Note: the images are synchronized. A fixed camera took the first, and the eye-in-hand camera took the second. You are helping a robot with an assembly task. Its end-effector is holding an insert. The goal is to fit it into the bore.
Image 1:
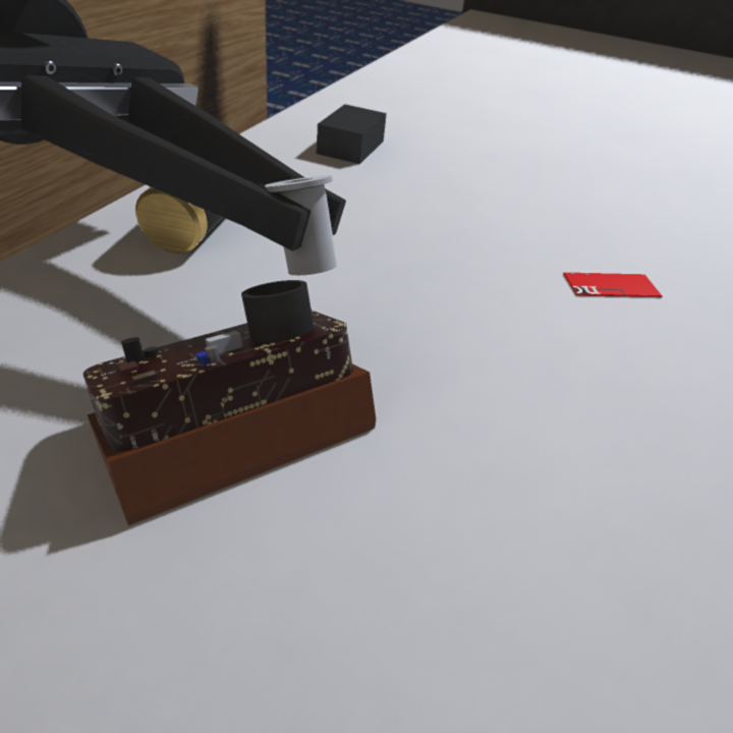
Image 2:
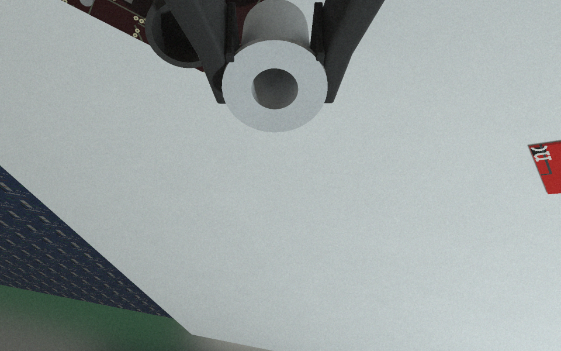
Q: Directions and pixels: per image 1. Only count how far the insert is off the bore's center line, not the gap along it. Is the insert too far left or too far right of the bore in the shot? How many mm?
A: Right, 15.5 mm

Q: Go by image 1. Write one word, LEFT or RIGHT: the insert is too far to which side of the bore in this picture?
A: RIGHT

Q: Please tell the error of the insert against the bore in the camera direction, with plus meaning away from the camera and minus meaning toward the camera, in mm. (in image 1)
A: +22.7 mm

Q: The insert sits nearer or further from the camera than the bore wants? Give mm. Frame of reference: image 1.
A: Further, 22.7 mm.
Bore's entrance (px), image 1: (274, 288)
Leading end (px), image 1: (312, 269)
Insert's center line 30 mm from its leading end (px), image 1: (299, 191)
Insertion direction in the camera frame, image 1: [0.13, 0.93, 0.35]
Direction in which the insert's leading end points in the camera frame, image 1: [0.14, 0.92, 0.36]
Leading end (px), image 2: (275, 30)
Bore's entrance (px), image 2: (184, 32)
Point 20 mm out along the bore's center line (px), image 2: (174, 65)
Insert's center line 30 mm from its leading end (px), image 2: (274, 81)
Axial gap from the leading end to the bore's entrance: 0.3 mm
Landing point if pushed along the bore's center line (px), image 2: (275, 30)
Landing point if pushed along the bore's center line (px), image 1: (312, 269)

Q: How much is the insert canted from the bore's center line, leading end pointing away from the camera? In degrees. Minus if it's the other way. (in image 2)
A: 0
